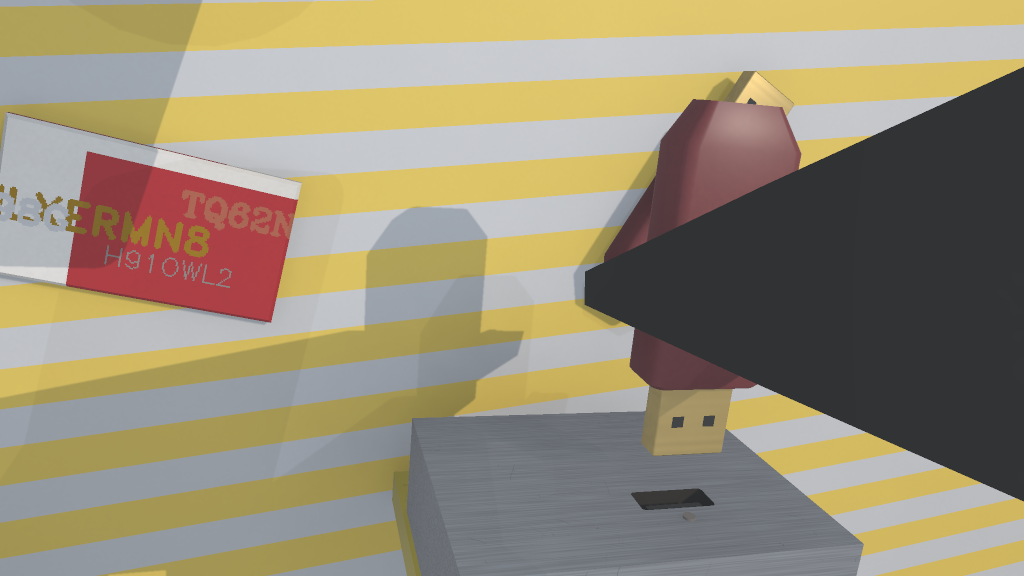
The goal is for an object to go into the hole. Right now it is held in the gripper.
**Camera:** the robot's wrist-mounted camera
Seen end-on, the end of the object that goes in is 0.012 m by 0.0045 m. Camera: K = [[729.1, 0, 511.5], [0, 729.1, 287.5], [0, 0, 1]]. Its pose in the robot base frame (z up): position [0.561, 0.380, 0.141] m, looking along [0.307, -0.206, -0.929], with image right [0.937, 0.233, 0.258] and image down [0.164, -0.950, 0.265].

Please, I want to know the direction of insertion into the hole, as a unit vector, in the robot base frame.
[0.15, -0.99, 0.00]
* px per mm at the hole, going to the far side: 3.1
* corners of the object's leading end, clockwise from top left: (640, 443), (707, 440), (721, 453), (652, 457)
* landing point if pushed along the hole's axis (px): (672, 498)
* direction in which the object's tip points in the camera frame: [-0.09, 0.96, 0.26]
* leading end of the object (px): (680, 448)
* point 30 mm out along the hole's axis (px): (701, 321)

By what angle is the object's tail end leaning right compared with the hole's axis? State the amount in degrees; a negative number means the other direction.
0

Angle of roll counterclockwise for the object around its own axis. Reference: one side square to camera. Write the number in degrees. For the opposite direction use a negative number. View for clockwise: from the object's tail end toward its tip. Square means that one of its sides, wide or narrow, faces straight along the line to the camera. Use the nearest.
+32
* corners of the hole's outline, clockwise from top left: (629, 492), (699, 488), (716, 505), (643, 510)
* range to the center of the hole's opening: 12.5 cm

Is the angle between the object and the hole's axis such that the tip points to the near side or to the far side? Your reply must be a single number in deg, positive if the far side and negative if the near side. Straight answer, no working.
0

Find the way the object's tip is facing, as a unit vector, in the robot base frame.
[0.15, -0.99, -0.01]
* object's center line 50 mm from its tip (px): (733, 125)

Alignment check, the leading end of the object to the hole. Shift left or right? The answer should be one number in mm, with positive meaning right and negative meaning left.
0.0

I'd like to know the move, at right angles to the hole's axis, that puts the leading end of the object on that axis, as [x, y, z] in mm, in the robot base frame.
[0.0, 0.0, 0.0]
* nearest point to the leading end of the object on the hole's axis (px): (680, 448)

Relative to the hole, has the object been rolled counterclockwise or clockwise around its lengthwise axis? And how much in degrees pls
0°
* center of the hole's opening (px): (672, 498)
